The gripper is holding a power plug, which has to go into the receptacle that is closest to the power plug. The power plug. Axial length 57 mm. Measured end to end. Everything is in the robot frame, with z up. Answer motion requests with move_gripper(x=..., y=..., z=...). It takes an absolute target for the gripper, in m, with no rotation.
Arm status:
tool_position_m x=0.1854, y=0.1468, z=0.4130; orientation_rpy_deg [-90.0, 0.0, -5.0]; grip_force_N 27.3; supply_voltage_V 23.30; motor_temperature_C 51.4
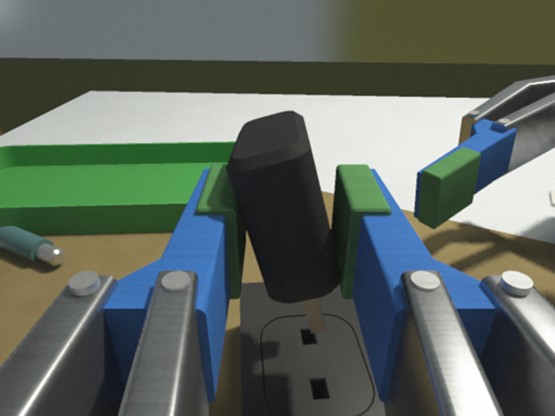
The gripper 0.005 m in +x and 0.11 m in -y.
move_gripper(x=0.1904, y=0.0368, z=0.4130)
